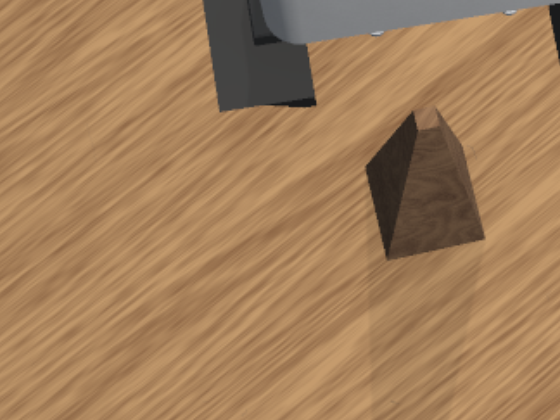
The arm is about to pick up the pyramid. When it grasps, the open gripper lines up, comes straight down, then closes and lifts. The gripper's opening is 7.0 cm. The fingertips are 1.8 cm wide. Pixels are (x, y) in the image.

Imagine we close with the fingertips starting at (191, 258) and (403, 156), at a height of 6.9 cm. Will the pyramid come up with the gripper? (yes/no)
no
